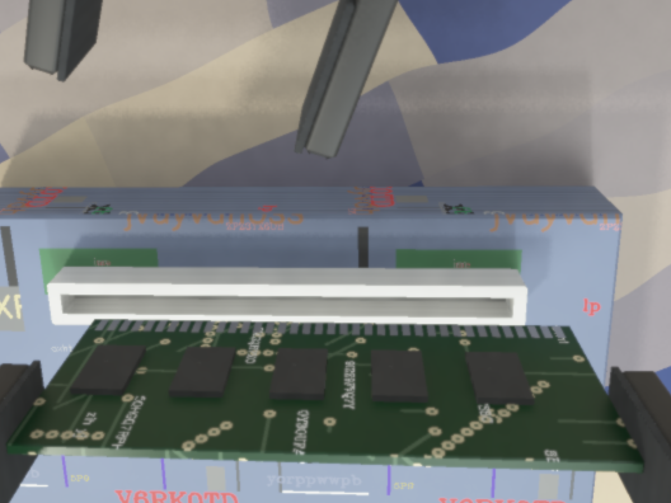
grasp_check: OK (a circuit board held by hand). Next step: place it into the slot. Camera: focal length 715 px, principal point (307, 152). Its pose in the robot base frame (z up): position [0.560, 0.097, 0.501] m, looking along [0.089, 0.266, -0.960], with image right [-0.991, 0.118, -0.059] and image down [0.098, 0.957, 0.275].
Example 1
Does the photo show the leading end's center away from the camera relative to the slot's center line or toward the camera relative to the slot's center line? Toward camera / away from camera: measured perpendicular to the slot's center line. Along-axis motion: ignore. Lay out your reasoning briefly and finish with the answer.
Leading end at (326, 325), slot at (282, 306)
Gap along the axis ≈ 8.3 mm
Pushed straight in, it lands at (328, 301)
Its miss has a component of 10.1 px toward the camera
Scale that way ≈ 5.09 px/mm
Offset = 10.1 / 5.09 = 2.0 mm
Final answer: Toward
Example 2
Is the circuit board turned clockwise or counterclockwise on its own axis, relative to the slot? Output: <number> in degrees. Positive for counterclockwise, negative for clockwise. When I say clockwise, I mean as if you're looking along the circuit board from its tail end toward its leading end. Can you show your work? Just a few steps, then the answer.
Across its leading end, its midline runs from (105, 322) to (557, 329)
Matched to the slot, that would run from (105, 322) to (557, 329)
So it's rolled about 0°
Final answer: 0
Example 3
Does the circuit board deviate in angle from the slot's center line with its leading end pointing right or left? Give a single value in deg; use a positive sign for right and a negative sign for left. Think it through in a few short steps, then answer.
Leading end at (326, 325)
30 mm back along its center line: (315, 448)
If it were straight, that would be at (318, 447)
The difference has a component of 2.6 px left
At about 8.02 px/mm, that's 2.6 / 8.02 = 0.3 mm
Its tail end leans asin(0.3 / 30) = 1° that way, so its leading end points right
Final answer: 1
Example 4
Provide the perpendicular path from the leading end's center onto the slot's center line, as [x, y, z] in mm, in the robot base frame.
[8.1, 0.1, 0.0]
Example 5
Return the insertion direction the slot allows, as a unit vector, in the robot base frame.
[0.00, 0.00, -1.00]
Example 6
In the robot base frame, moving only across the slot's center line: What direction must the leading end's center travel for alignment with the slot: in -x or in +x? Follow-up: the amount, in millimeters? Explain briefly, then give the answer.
Move right ≈ -7.8 mm, along [-0.97, 0.23, 0.00]
Move away from the camera ≈ 2.0 mm, along [0.23, 0.97, 0.00]
x: -7.8 × -0.97 + 2.0 × 0.23 = 8.0 mm
Final answer: +x, 8.0 mm
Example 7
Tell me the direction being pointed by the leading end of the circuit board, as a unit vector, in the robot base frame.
[-0.01, 0.00, -1.00]
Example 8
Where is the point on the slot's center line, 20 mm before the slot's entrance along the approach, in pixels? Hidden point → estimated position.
(270, 369)
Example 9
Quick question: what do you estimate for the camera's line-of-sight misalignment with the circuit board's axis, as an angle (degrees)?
30 degrees
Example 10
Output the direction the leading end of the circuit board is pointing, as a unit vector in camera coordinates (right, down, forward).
[0.07, -0.28, 0.96]
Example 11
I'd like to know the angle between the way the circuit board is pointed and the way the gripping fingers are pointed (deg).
1 degree
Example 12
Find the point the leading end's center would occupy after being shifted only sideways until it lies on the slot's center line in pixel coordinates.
(278, 330)
